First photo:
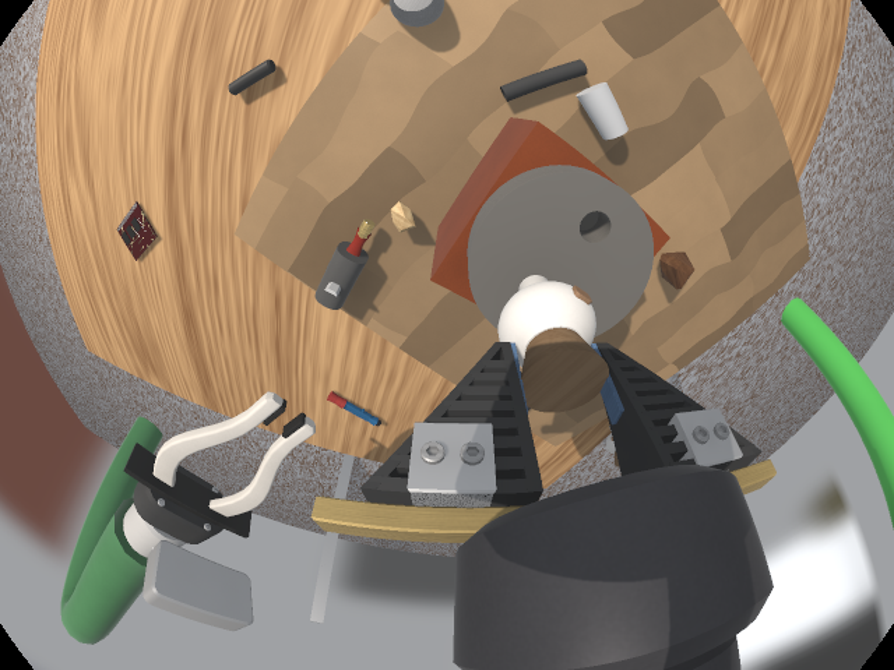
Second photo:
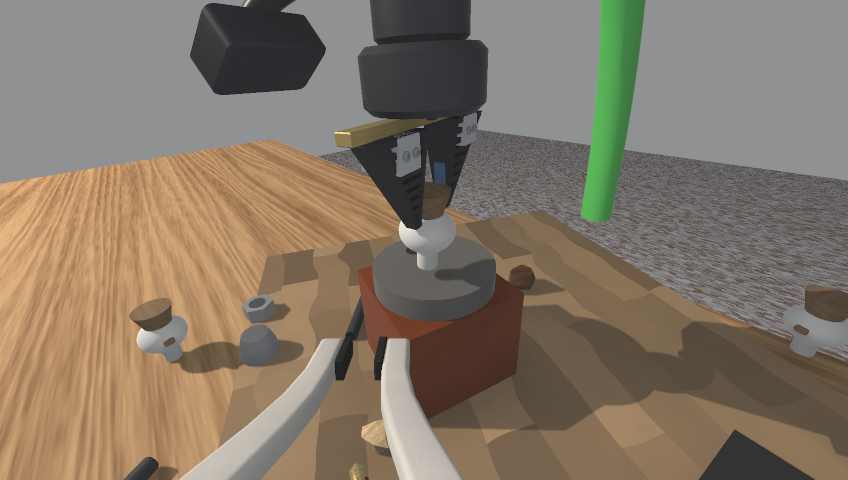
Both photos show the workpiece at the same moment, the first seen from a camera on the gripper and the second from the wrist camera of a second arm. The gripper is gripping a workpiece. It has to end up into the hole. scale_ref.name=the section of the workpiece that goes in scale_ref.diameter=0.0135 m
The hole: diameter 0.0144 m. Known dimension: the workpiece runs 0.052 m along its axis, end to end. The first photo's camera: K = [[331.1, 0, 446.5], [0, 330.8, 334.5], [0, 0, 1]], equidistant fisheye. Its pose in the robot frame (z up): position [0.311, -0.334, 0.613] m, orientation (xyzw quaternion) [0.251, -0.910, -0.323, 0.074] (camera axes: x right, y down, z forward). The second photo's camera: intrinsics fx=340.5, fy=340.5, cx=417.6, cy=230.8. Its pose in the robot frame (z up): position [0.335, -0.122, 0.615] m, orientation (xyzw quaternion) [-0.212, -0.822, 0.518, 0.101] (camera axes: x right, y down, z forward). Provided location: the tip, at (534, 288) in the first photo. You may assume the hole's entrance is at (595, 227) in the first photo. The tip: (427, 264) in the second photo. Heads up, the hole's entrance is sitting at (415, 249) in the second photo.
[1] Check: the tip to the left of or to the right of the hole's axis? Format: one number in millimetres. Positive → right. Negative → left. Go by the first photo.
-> -24.7
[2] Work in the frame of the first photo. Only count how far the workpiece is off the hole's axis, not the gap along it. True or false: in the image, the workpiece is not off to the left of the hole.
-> False
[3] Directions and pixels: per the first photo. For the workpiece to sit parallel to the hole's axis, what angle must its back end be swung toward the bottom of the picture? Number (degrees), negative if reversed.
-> -2
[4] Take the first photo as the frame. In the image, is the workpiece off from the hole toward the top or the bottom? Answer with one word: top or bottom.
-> bottom
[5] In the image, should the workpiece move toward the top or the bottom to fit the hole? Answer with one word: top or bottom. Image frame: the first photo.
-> top
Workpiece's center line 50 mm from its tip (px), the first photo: (563, 379)
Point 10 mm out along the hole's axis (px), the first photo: (604, 236)
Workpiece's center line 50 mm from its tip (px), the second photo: (426, 193)
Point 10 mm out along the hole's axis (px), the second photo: (414, 238)
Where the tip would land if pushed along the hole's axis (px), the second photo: (427, 274)
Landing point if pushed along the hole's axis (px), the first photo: (530, 279)
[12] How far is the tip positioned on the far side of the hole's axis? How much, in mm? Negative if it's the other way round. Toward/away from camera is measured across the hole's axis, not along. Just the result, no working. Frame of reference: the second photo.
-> -35.2
